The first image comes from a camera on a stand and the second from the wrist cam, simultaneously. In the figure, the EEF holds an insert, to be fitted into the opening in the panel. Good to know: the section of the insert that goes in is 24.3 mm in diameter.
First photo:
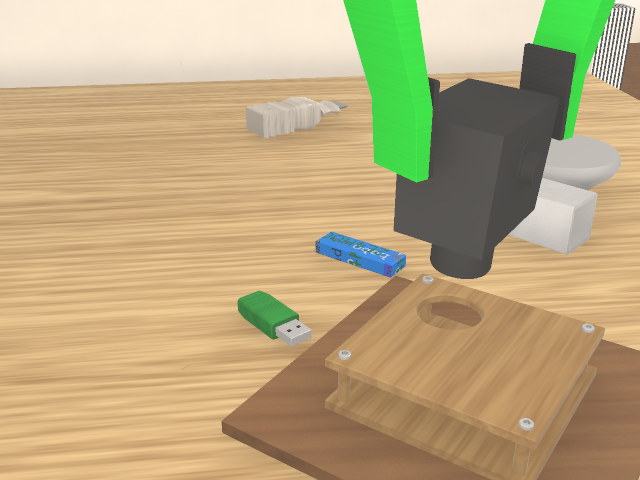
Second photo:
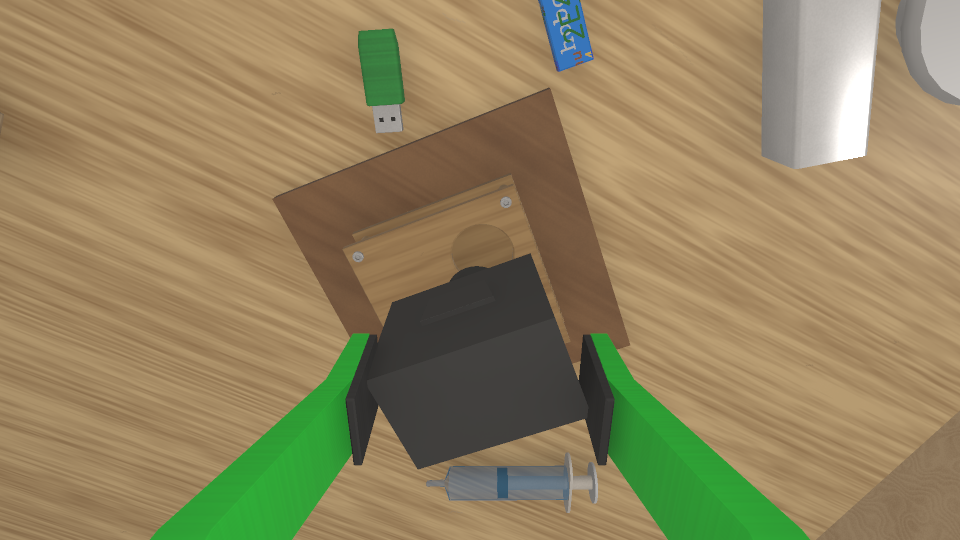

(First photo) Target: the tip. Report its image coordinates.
(460, 264)
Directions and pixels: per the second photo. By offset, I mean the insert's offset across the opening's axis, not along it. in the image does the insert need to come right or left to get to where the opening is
right
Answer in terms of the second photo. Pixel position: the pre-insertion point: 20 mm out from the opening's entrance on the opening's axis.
(482, 272)
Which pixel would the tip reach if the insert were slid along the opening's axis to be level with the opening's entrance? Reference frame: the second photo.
(476, 266)
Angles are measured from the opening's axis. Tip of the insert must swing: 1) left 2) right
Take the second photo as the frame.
2
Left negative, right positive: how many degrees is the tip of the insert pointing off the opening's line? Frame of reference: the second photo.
-1.5°
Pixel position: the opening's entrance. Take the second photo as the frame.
(482, 254)
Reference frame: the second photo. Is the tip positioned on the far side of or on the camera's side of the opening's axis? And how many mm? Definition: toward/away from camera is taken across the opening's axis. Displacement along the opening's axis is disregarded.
5.9 mm to the far side
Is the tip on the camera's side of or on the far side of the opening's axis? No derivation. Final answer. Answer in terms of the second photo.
Far side
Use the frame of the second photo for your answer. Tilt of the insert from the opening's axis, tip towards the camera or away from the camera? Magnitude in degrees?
2.6° towards
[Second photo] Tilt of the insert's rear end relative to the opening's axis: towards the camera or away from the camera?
Away
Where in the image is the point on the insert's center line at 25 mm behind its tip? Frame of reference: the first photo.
(468, 207)
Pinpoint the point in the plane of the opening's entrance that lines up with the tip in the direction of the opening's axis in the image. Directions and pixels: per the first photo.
(454, 318)
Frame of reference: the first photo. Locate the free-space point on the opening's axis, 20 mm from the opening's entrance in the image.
(453, 269)
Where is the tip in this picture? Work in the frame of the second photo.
(476, 291)
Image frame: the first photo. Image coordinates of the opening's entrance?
(449, 310)
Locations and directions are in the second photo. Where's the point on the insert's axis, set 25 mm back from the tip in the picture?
(477, 324)
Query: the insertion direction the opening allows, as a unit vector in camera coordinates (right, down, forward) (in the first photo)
[0.00, 0.90, 0.44]
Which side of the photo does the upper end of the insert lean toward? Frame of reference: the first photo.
The right.
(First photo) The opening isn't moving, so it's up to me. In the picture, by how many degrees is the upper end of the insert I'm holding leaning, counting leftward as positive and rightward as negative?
-2.9°
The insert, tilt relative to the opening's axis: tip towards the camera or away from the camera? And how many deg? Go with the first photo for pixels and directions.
0.7° away
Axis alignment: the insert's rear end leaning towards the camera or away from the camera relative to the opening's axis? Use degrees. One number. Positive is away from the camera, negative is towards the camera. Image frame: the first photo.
-0.7
